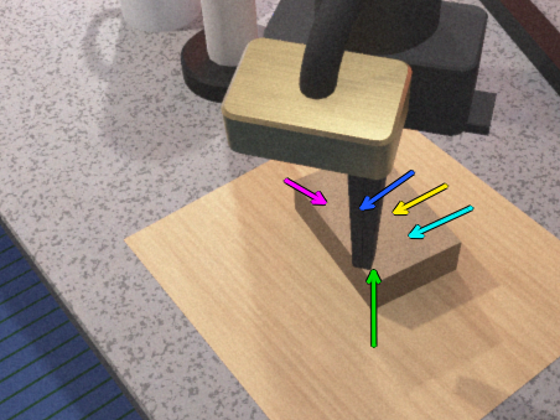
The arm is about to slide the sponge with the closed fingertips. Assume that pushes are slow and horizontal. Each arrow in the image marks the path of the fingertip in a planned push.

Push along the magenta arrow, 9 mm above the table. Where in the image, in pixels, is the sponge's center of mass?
(373, 224)

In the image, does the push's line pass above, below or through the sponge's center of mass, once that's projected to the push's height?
Through it

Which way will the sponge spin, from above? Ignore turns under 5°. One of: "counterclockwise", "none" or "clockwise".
none
